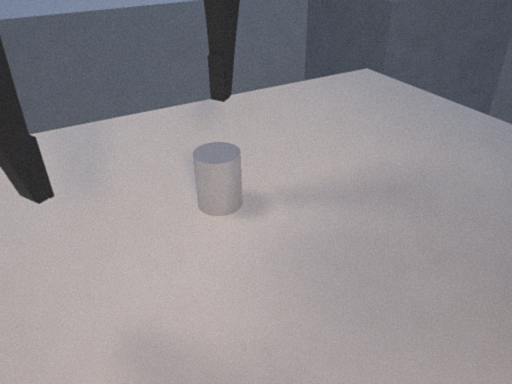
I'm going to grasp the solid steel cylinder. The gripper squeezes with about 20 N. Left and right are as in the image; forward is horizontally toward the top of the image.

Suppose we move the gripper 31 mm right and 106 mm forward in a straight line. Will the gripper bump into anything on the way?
No
